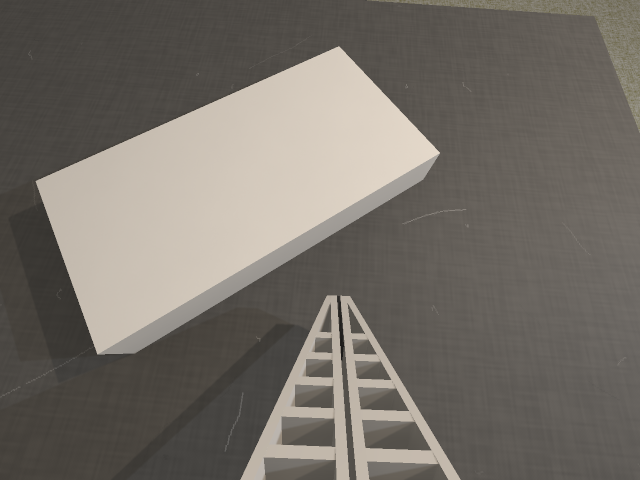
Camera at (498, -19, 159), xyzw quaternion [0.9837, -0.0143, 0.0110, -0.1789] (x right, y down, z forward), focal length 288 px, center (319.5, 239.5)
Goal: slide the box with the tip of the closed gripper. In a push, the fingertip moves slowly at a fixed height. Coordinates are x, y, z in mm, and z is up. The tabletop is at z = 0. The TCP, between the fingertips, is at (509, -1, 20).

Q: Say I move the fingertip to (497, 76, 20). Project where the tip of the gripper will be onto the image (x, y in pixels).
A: (309, 171)

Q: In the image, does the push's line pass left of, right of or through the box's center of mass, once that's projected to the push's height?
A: Right of it

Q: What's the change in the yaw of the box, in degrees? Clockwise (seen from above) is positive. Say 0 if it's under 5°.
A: -21

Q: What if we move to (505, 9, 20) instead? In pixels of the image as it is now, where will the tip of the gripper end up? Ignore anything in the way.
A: (327, 288)

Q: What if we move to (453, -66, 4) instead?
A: (214, 466)
